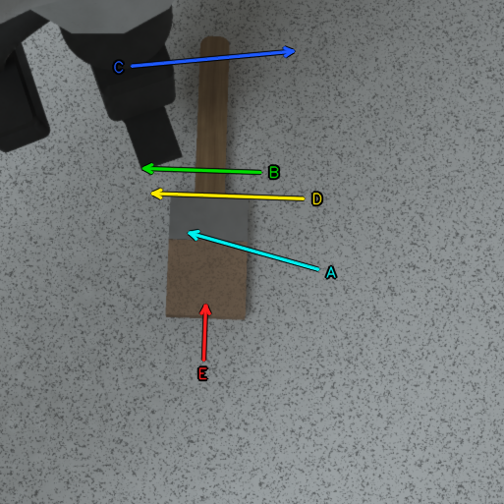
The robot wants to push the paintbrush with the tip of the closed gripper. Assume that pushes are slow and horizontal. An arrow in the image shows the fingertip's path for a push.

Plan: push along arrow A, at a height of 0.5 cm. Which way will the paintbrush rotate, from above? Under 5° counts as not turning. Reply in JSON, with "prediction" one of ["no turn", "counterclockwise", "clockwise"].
{"prediction": "clockwise"}
